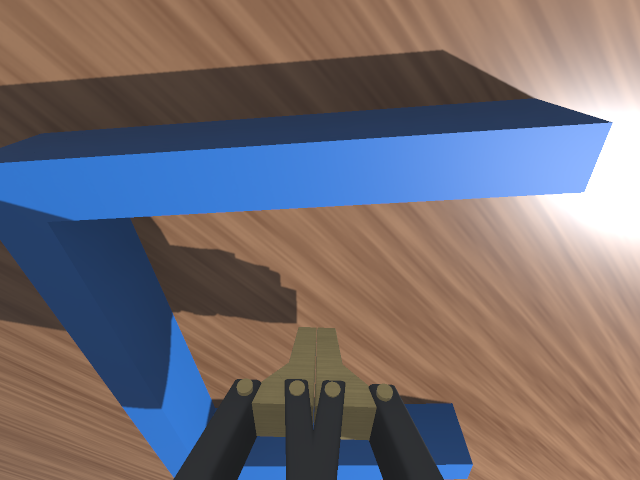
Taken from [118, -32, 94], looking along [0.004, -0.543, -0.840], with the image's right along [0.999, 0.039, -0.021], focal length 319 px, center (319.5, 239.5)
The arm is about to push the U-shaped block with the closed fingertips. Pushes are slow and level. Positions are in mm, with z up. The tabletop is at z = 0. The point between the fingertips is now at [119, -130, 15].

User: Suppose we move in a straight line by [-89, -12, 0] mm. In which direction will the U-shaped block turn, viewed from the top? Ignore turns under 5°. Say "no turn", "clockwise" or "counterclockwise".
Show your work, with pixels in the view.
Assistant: The push goes from [316, 344] to [88, 354].
In the view, it goes mostly left.
The center of mass is at [251, 347].
The push's line passes through the center of mass.
Pushing left, through the center of mass, slides it with almost no turn.
Answer: no turn

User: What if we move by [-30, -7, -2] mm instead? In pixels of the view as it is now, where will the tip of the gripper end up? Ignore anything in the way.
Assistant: [240, 349]

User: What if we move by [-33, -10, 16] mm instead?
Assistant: [218, 395]

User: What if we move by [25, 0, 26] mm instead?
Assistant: [395, 416]

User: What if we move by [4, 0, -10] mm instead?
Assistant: [327, 325]

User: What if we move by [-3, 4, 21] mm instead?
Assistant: [303, 391]

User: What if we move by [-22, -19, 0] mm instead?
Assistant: [261, 373]

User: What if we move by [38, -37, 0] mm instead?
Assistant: [399, 403]
